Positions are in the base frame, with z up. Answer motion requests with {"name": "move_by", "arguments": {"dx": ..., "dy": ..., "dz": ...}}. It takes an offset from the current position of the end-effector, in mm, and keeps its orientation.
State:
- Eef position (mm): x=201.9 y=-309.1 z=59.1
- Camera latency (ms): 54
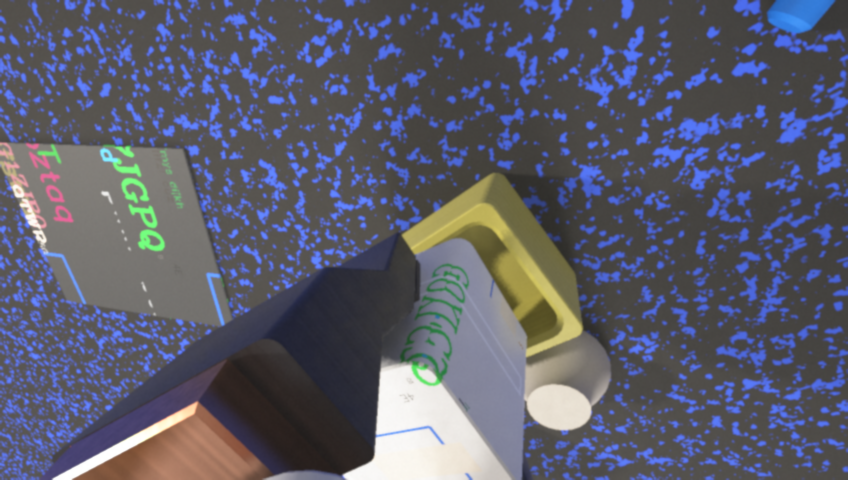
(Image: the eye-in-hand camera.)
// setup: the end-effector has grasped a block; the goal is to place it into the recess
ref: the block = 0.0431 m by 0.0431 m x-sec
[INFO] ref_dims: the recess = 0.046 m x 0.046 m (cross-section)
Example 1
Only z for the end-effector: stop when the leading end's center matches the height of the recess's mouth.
{"name": "move_by", "arguments": {"dx": 0.0, "dy": 0.0, "dz": -12.9}}
